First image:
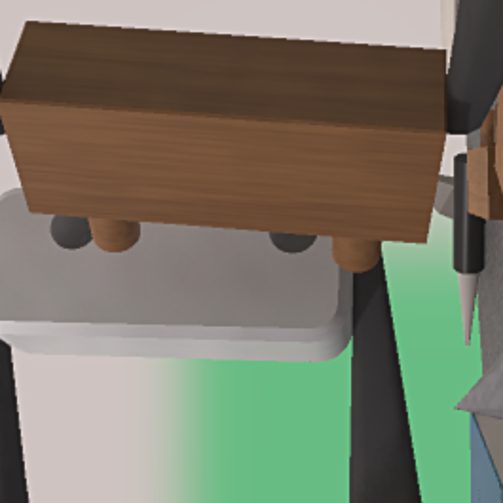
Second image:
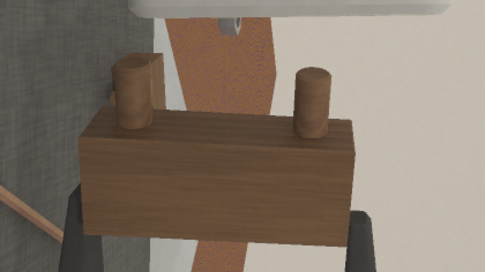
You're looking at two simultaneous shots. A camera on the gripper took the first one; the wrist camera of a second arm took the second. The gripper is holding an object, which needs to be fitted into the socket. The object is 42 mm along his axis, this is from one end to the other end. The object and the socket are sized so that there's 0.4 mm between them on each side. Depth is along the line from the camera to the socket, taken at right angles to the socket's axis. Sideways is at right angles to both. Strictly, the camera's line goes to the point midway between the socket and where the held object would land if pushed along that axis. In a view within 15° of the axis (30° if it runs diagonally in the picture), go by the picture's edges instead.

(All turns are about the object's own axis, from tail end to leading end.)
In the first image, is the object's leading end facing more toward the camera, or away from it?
away
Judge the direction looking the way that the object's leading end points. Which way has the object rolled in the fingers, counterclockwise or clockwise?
clockwise
